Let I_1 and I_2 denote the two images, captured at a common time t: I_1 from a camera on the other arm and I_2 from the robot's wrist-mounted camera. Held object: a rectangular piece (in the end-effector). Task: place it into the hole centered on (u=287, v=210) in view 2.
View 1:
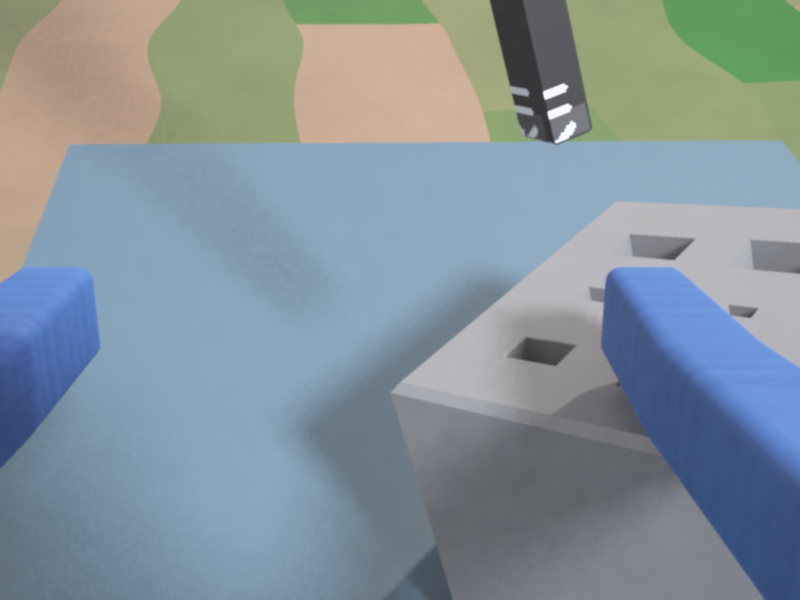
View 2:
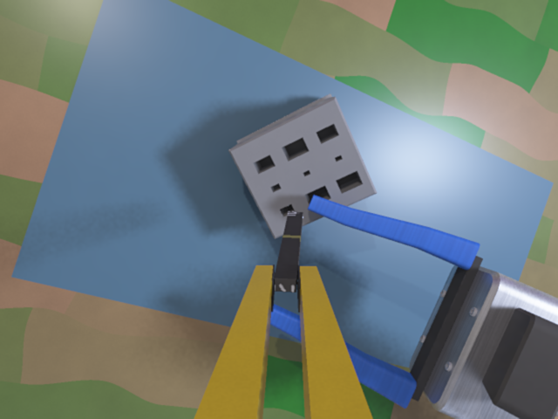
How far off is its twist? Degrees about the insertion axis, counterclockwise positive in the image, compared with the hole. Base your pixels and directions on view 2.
-27
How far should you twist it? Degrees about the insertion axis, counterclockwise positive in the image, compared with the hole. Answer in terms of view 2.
+27
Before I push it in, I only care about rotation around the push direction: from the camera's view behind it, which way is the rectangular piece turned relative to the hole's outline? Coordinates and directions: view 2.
Clockwise
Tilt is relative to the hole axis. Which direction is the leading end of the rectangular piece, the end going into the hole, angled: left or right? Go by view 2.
right
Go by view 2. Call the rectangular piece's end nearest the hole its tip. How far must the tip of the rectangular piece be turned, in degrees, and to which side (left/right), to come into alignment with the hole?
2 degrees, left
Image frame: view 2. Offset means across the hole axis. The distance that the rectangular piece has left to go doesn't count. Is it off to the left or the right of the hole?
right
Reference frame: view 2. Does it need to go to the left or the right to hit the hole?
left
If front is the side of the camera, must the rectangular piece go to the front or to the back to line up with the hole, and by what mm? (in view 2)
To the back, 6.3 mm.
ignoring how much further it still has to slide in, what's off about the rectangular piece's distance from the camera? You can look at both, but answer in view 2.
it's too close
